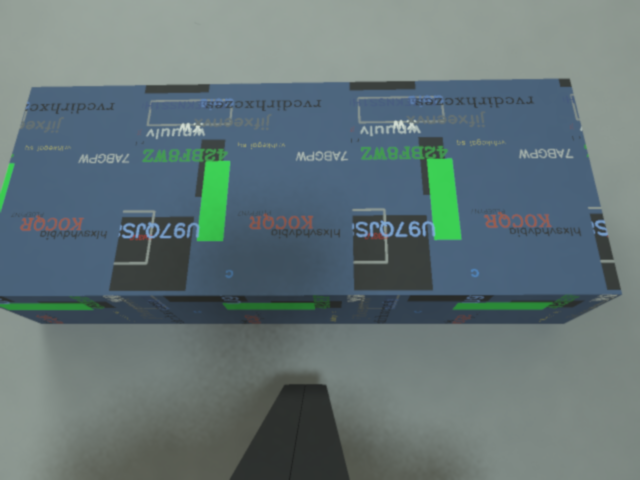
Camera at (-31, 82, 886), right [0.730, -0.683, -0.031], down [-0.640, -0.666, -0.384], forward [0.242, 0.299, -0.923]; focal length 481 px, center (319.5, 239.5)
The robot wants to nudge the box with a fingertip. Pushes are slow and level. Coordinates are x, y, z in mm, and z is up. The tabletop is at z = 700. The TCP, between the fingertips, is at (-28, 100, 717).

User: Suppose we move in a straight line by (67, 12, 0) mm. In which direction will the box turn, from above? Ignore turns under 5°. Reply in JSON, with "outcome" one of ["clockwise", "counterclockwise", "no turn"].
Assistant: {"outcome": "counterclockwise"}

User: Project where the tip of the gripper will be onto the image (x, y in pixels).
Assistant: (415, 239)

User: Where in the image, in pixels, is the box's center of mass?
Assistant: (297, 205)

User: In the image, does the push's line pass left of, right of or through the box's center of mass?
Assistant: Right of it
